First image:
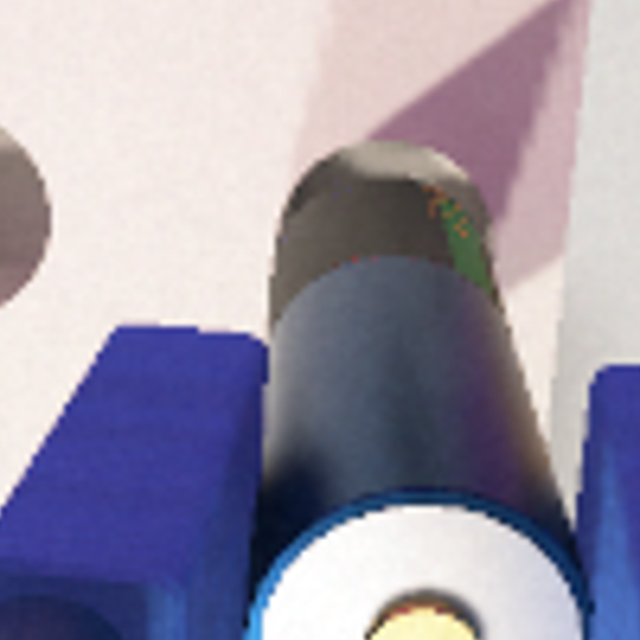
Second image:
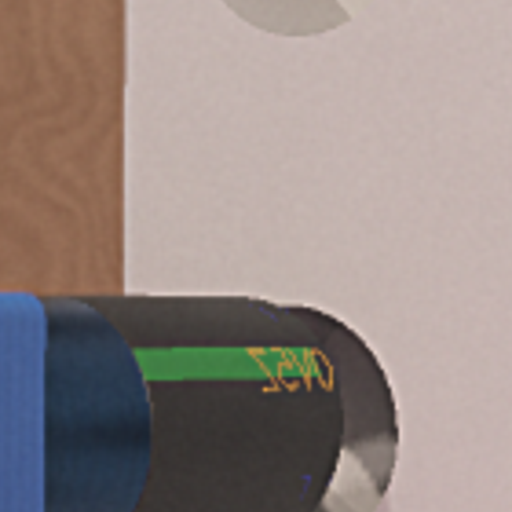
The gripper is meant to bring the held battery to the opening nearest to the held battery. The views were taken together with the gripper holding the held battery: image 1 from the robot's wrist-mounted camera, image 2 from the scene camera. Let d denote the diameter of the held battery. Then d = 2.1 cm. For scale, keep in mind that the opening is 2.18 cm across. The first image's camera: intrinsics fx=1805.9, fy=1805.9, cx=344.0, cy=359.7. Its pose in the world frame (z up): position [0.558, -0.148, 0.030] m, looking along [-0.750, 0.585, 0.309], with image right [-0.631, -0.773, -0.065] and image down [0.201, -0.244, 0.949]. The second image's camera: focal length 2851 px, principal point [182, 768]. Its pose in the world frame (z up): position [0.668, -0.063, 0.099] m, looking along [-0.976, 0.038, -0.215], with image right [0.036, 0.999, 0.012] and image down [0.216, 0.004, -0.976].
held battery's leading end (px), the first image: [380, 280]
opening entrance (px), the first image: [385, 248]
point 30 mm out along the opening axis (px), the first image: [370, 337]
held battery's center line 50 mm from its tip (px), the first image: [405, 506]
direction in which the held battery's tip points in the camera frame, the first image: [-0.02, -0.35, 0.94]
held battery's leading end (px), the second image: [244, 422]
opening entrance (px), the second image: [289, 430]
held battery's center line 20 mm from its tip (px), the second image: [93, 428]
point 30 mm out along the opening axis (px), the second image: [89, 459]
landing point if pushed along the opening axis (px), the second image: [289, 415]
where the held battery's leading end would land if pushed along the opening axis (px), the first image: [384, 261]
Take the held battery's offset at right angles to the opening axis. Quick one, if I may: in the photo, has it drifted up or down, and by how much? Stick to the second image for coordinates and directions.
Up, 1 mm
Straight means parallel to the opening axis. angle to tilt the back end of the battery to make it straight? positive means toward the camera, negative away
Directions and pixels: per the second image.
+4°
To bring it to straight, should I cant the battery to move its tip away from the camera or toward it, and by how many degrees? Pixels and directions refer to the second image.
Tip away from the camera, 4°
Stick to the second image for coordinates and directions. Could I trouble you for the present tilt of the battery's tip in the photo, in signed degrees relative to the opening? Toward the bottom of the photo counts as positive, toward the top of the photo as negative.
+3°
